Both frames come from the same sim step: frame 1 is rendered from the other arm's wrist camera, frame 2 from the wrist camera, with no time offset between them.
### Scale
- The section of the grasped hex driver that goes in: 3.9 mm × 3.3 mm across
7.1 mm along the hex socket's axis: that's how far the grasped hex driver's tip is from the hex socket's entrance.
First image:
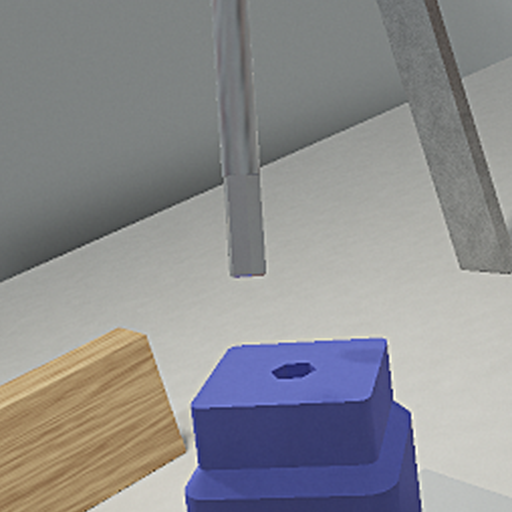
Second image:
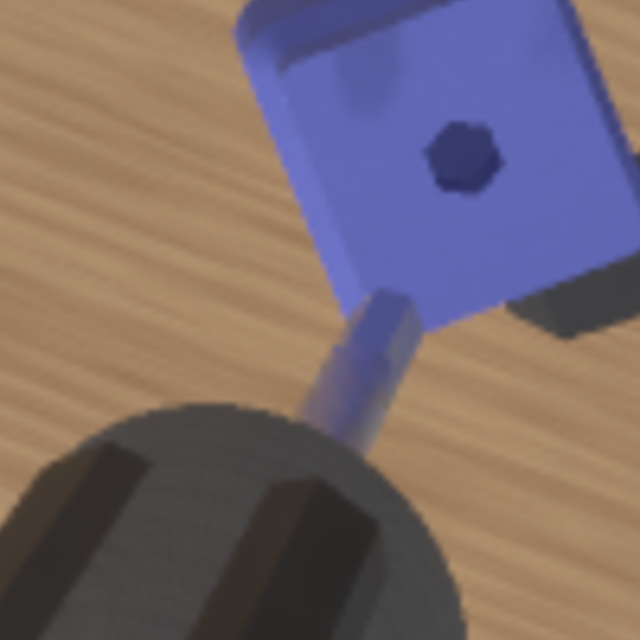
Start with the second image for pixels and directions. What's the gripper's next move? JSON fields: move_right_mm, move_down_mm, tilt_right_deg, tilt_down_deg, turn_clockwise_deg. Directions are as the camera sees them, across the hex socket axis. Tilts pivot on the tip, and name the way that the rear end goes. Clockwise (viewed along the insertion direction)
{"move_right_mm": 4.7, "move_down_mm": -7.3, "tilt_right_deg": 14, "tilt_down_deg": -6, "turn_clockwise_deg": -4}
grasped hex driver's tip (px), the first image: [248, 276]
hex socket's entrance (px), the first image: [293, 370]
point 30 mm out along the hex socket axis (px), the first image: [253, 48]
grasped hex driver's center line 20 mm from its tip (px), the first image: [234, 77]
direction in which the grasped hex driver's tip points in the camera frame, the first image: [0.08, 0.98, -0.17]
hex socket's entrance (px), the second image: [464, 158]
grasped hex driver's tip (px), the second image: [389, 320]
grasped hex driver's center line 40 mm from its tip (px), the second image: [242, 609]
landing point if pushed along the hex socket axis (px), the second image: [377, 293]
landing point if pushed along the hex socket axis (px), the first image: [256, 346]
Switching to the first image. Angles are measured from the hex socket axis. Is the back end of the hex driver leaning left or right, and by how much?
Right, 3°
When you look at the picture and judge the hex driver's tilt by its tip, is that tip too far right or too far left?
The tip is too far left.
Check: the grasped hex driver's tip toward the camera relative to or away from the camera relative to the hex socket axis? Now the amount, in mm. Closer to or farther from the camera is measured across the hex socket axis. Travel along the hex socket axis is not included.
away, 8 mm
